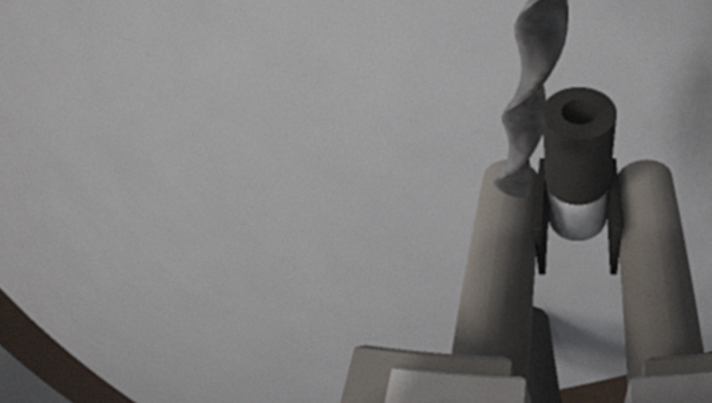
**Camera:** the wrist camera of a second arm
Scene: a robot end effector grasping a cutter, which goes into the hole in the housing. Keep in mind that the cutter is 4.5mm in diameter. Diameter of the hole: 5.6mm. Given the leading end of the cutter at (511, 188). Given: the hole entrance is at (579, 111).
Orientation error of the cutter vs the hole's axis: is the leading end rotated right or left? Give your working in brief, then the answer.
Leading end at (511, 188)
20 mm back along its center line: (534, 62)
If it were straight, that would be at (491, 52)
The difference has a component of 42.9 px right
At about 11.22 px/mm, that's 42.9 / 11.22 = 3.8 mm
Its tail end leans asin(3.8 / 20) = 11° that way, so its leading end points left
Answer: Left

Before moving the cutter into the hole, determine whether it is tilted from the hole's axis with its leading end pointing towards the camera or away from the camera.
Away

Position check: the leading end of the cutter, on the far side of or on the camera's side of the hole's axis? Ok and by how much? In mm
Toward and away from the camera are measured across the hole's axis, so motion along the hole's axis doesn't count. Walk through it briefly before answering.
Leading end at (511, 188), hole at (579, 111)
Gap along the axis ≈ 6.1 mm
Pushed straight in, it lands at (515, 216)
Its miss has a component of 101.8 px towards the camera
Scale that way ≈ 5.41 px/mm
Offset = 101.8 / 5.41 = 18.8 mm
Answer: Camera's side, 18.8 mm

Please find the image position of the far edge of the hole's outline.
(578, 99)

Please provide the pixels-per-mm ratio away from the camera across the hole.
4.5
